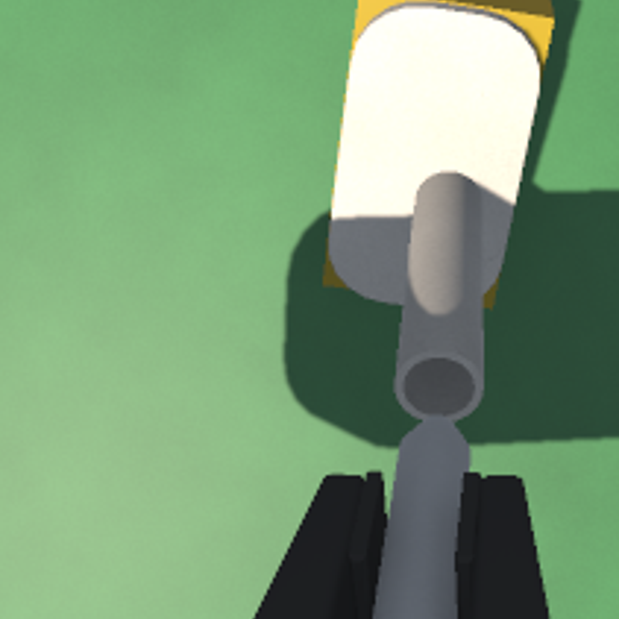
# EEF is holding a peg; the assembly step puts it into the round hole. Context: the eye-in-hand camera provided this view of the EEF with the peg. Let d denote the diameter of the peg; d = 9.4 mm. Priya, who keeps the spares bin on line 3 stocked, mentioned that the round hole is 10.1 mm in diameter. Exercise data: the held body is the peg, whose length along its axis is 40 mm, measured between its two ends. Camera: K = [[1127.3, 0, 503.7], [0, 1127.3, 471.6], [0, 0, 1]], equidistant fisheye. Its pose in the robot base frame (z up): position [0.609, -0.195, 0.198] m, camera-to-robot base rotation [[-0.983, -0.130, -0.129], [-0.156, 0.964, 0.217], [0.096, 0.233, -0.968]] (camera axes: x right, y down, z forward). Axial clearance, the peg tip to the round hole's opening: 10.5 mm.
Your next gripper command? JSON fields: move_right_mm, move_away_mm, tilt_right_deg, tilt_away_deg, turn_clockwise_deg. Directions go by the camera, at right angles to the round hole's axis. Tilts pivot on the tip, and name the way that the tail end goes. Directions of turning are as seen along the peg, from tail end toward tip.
{"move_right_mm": -0.1, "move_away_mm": 0.8, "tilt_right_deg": 2, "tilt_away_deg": 0, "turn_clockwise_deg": 0}
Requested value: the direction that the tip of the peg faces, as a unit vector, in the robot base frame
[-0.04, -0.45, -0.89]
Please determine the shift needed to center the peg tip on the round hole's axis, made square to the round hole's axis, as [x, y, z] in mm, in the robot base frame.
[0.0, 0.7, -0.4]
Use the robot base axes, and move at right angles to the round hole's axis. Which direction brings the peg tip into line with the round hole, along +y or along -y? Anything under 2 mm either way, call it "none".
none
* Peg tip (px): [437, 427]
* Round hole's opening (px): [438, 387]
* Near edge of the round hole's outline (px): [440, 357]
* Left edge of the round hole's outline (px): [403, 385]
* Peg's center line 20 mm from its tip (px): [426, 528]
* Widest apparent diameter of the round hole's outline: 72 px
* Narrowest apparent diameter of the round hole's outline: 58 px
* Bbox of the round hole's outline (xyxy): [403, 357, 474, 416]
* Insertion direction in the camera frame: [-0.02, -0.63, 0.77]
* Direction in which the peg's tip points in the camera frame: [0.03, -0.63, 0.77]
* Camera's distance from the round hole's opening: 15.9 cm
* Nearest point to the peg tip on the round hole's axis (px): [436, 432]
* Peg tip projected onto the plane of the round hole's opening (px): [440, 383]
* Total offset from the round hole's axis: 0.8 mm
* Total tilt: 2 degrees
